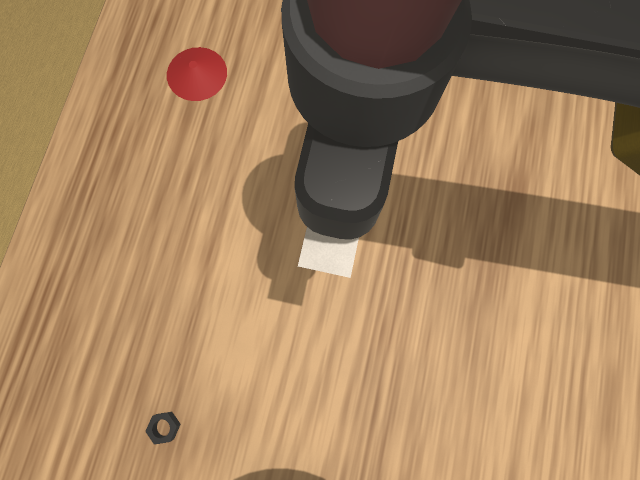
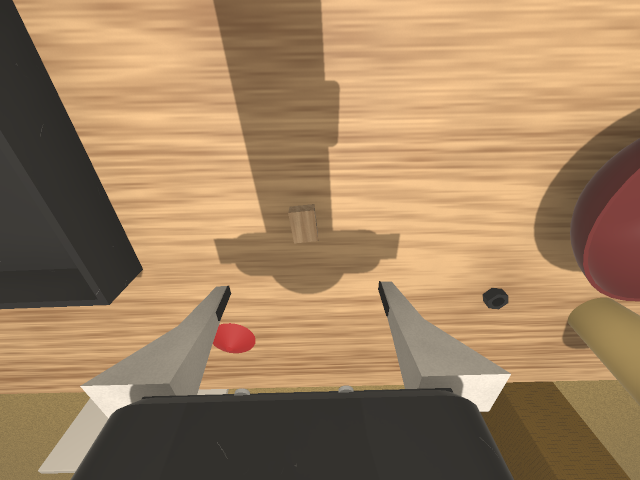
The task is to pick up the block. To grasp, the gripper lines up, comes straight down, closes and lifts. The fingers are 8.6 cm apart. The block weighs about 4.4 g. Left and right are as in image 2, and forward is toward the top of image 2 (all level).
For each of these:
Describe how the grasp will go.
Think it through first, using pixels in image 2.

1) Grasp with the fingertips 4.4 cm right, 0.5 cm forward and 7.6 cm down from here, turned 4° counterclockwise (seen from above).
Open fingertips: (309, 224) and (413, 215)
Their height above the table: 0.7 cm
Way in: a finger hits the block at (309, 230).
Answer: A finger hits the block on the way in.
